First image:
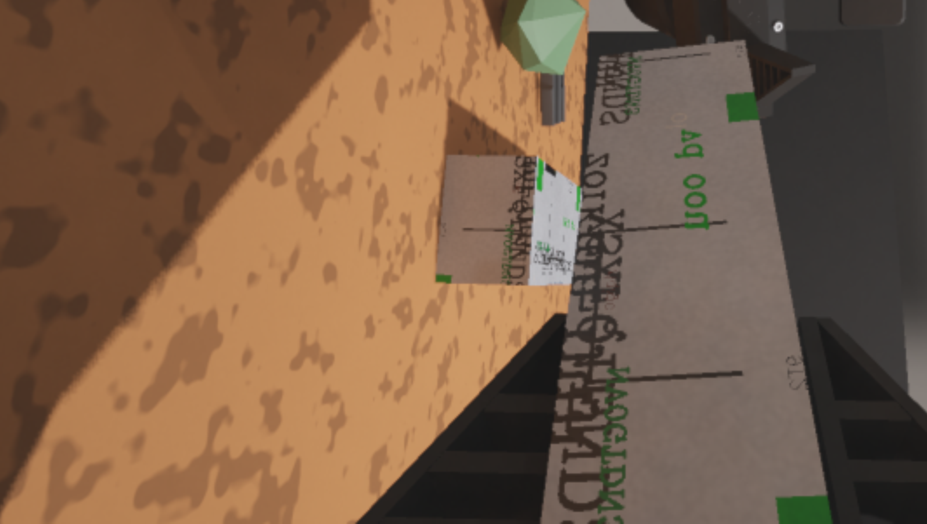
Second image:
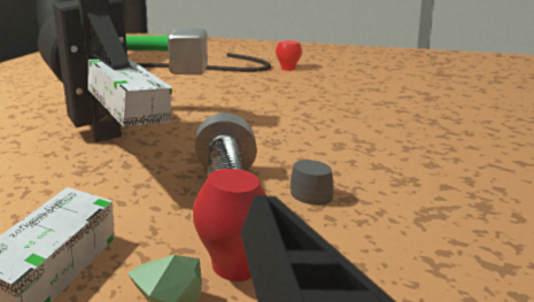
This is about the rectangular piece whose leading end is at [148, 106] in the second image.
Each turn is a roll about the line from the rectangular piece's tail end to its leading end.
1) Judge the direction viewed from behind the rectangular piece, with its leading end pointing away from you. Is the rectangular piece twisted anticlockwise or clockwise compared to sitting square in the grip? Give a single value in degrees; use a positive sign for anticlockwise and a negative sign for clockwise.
8

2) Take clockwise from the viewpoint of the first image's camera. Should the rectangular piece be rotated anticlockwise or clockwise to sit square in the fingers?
clockwise
